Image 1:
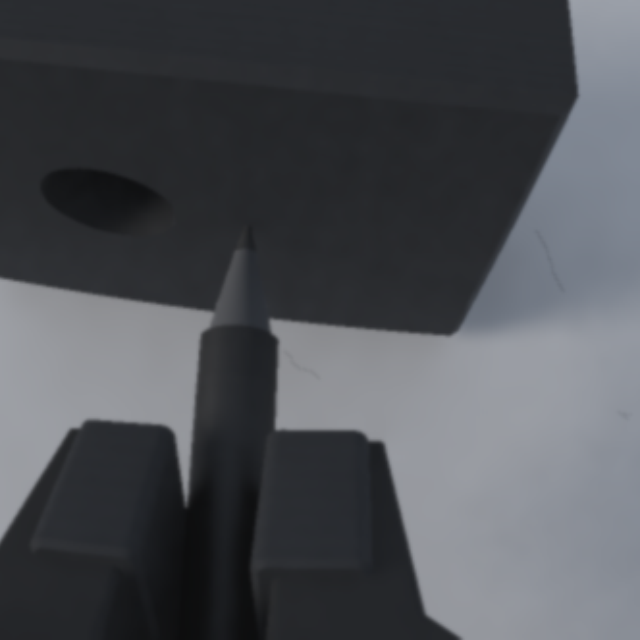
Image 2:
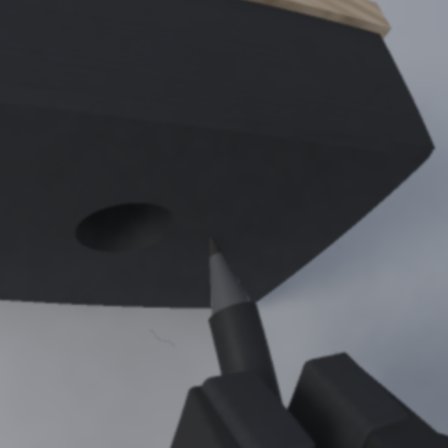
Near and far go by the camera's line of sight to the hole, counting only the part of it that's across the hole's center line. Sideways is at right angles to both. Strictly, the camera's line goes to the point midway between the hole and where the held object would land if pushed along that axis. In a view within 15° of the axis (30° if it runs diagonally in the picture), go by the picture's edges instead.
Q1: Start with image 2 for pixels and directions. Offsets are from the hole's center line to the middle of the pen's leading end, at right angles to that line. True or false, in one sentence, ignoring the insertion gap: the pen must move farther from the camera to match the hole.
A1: False, it must not move farther from the camera.
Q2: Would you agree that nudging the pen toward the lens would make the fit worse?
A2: No
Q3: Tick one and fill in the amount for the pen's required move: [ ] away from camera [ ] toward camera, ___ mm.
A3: Toward camera, 8 mm
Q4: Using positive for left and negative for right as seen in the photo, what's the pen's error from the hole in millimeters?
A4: -12 mm
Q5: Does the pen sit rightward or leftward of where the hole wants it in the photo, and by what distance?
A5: Rightward, 12 mm
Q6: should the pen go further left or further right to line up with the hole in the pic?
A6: further left
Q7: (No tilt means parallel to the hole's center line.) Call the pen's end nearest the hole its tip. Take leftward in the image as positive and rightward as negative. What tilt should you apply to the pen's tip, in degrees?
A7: -6°
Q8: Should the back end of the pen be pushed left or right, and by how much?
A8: Left, 6°
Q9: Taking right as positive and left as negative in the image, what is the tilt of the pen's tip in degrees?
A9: -6°
